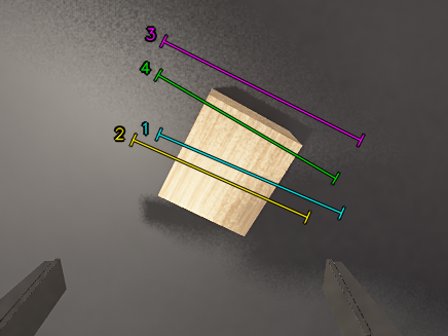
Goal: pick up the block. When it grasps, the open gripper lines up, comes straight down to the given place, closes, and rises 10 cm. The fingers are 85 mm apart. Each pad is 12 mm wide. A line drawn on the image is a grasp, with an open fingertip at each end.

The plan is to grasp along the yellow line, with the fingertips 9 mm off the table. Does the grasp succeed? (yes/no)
yes
